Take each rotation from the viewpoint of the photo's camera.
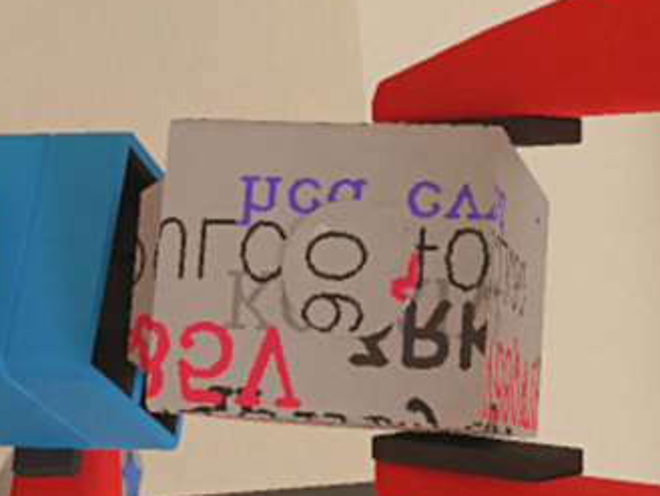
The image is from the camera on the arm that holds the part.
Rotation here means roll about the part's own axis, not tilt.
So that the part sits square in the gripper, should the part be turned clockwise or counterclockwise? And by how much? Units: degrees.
Counterclockwise, 9 degrees

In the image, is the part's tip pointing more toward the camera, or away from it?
Away
